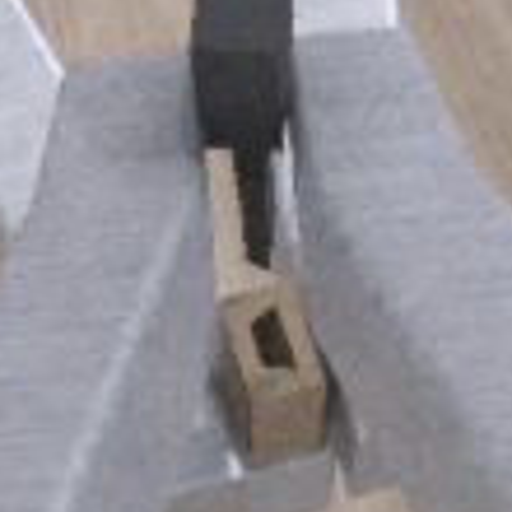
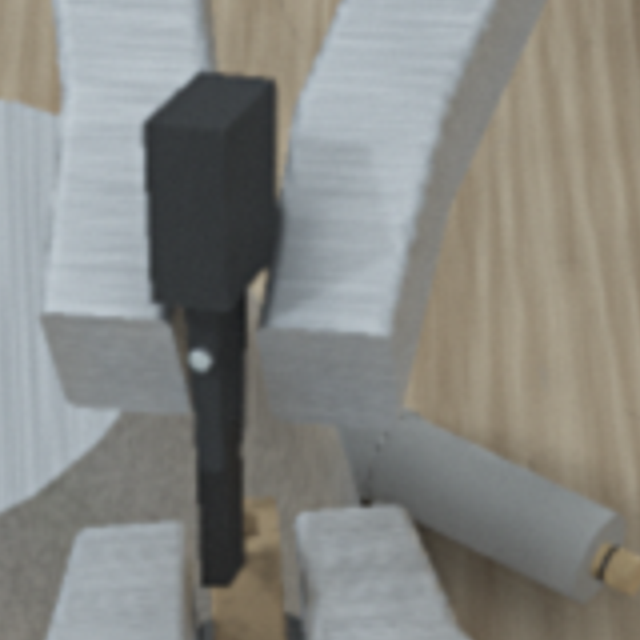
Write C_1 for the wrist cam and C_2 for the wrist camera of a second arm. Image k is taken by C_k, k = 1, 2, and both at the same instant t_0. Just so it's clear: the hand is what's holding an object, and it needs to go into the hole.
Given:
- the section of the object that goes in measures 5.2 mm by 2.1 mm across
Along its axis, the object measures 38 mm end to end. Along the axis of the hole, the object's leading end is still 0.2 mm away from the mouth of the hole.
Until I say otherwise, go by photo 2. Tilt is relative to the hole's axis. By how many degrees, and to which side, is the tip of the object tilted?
2° to the left
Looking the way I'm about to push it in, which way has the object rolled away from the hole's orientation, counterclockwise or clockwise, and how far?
Clockwise, 22°.
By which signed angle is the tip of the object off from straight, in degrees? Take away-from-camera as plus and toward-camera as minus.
+2°
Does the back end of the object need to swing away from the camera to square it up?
Yes
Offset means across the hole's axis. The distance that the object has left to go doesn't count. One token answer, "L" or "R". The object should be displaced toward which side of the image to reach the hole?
R
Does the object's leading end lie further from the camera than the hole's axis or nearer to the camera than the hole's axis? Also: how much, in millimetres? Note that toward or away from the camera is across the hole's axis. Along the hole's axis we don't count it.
nearer, 8.0 mm
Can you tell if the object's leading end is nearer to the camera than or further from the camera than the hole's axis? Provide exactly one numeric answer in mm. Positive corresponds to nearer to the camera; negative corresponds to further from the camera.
8.0
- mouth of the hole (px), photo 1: [271, 340]
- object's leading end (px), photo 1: [260, 243]
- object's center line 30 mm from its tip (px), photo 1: [244, 43]
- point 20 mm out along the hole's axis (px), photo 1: [275, 221]
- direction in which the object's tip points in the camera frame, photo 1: [0.01, 0.56, 0.83]
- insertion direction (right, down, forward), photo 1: [-0.03, 0.55, 0.83]
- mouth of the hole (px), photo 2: [242, 525]
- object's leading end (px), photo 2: [225, 574]
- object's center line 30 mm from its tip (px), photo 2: [214, 209]
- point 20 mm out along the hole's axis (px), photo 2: [225, 294]
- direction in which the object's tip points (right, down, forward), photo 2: [0.00, 0.89, 0.45]
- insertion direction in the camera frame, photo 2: [0.04, 0.90, 0.43]
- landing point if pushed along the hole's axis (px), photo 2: [225, 576]
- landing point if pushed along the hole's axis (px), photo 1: [260, 244]
